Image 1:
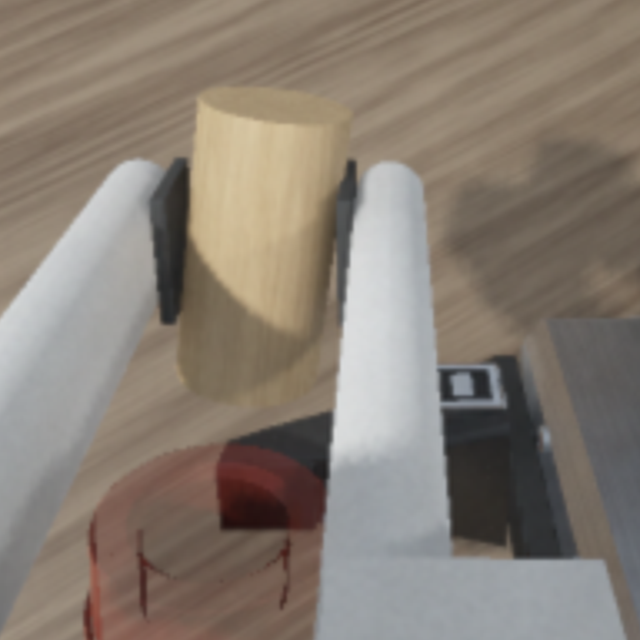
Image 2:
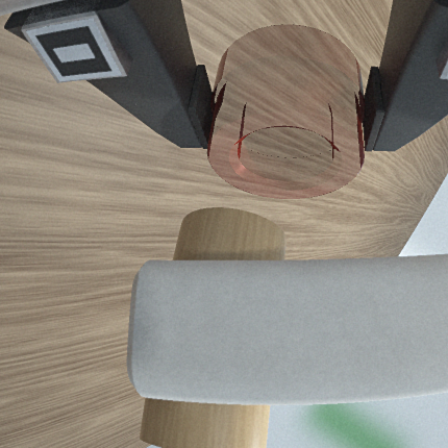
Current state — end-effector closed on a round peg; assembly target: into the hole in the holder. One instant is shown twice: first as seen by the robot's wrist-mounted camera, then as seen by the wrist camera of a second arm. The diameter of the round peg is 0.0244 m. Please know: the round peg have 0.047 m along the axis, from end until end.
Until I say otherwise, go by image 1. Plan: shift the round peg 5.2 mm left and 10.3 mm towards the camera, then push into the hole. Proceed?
No. Swing the round peg's tail end 5 degrees left and 2 degrees towards the camera, pivoting on its tip. Then make that move, and slide it straight in.
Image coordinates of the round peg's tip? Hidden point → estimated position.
(247, 369)
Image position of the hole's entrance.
(215, 517)
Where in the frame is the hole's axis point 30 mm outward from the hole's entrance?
(215, 363)
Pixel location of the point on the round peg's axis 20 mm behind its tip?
(259, 262)
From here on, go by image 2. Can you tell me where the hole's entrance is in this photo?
(285, 162)
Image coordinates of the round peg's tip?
(233, 235)
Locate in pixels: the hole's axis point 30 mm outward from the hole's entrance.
(280, 273)
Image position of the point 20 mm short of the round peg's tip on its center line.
(219, 319)
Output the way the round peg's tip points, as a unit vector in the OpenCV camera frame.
[0.08, -0.84, 0.54]
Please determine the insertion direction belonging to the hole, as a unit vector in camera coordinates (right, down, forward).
[0.02, -0.88, 0.48]
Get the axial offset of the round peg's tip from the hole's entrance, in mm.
22.4
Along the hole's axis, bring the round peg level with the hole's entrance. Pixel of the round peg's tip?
(242, 154)
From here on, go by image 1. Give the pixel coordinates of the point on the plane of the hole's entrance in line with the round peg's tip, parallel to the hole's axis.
(245, 476)
